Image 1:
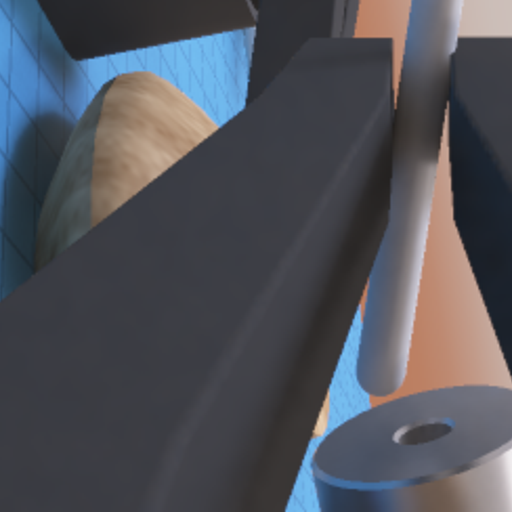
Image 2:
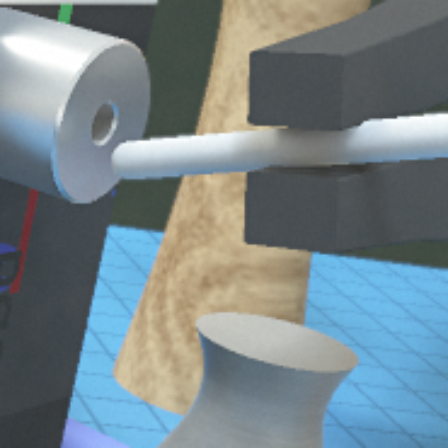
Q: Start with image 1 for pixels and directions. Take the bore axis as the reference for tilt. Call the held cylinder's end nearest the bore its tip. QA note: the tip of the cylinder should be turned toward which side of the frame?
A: Right
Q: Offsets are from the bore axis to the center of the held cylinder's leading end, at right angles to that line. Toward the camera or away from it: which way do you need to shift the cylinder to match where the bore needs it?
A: Toward
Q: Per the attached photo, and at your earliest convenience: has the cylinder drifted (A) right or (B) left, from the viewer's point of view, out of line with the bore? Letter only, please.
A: B
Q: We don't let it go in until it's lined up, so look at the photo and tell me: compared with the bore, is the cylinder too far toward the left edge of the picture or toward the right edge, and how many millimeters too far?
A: Toward the left edge, 3 mm
